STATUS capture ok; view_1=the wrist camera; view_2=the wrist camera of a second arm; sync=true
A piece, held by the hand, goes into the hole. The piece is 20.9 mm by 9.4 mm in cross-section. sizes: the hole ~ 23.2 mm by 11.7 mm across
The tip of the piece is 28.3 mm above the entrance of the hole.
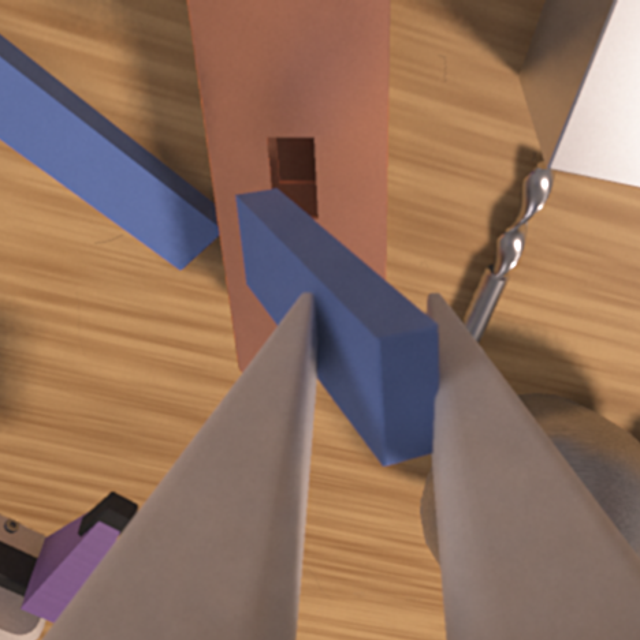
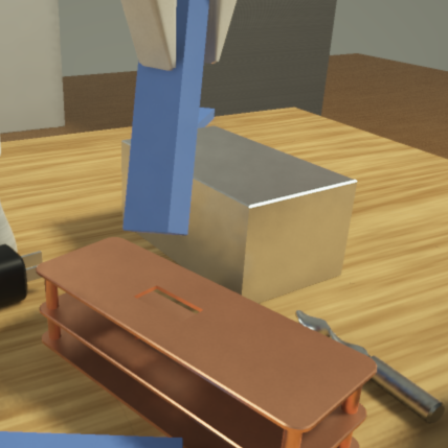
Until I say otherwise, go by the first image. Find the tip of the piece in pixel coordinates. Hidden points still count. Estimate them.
(260, 236)
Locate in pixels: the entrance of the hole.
(293, 179)
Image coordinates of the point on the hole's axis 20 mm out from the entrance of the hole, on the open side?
(287, 223)
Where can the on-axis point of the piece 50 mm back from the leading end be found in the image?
(334, 315)
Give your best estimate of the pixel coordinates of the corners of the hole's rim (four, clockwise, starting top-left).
(266, 137), (314, 137), (318, 219), (273, 219)
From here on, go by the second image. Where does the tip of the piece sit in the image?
(154, 233)
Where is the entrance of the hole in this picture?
(167, 303)
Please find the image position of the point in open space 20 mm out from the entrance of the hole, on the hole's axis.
(169, 252)
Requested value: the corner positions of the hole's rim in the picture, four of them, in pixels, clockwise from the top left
(133, 296), (156, 285), (203, 309), (180, 322)
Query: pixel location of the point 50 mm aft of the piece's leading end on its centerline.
(168, 81)
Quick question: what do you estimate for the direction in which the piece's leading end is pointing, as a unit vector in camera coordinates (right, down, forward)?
[-0.09, 1.00, 0.00]
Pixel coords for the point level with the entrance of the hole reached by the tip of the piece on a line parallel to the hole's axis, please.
(153, 306)
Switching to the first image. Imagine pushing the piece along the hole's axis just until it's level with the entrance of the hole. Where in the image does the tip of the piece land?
(271, 173)
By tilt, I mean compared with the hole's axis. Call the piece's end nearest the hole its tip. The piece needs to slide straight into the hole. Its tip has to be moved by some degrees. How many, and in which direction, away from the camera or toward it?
20 degrees, toward the camera.
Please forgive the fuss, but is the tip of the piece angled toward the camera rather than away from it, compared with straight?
No
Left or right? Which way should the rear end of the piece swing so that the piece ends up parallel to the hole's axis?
left
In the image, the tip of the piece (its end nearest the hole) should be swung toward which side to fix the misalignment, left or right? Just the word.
right
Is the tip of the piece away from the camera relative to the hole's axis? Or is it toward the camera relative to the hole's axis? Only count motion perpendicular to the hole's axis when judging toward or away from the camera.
toward
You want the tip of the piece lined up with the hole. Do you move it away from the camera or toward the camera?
away
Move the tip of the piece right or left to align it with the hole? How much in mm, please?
right, 5.5 mm
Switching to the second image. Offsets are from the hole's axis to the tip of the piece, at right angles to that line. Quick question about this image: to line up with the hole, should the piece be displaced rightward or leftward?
It should be displaced rightward.
